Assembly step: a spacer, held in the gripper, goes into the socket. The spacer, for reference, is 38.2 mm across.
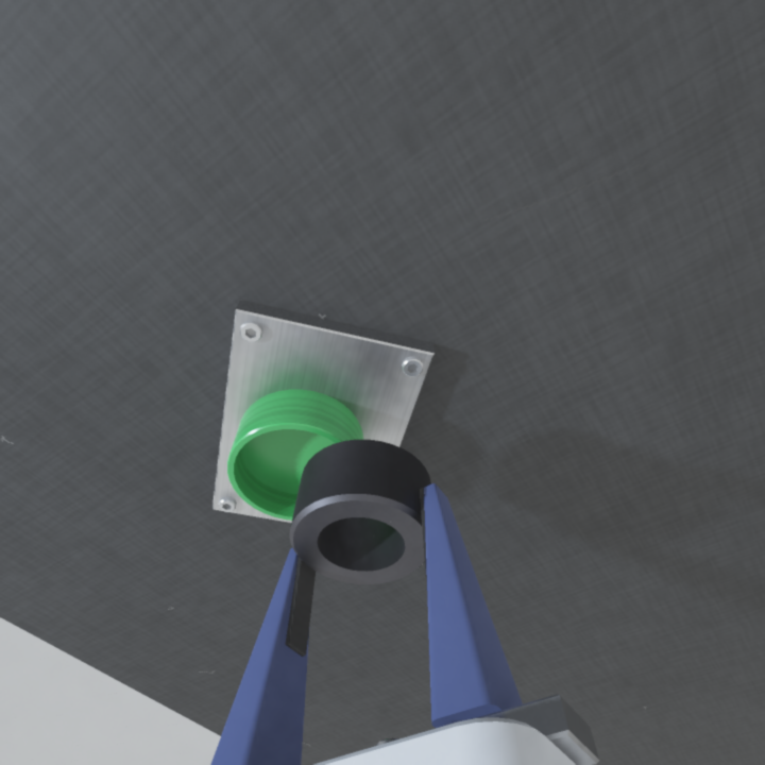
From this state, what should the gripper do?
Swing the spacer's rear end 2° right and 3° toward the camera, pivoting on its leading end. Move the spacer 21.8 mm left and 9.7 mm away from the camera. Then guide it straight in.

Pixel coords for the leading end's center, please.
(366, 486)

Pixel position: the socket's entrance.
(294, 476)

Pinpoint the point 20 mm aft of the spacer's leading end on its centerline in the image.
(361, 544)

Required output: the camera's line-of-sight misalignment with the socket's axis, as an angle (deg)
45°

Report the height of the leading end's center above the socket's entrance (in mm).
11.1 mm

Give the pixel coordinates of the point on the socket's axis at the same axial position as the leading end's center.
(290, 502)

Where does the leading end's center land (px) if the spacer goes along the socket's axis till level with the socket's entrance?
(367, 460)
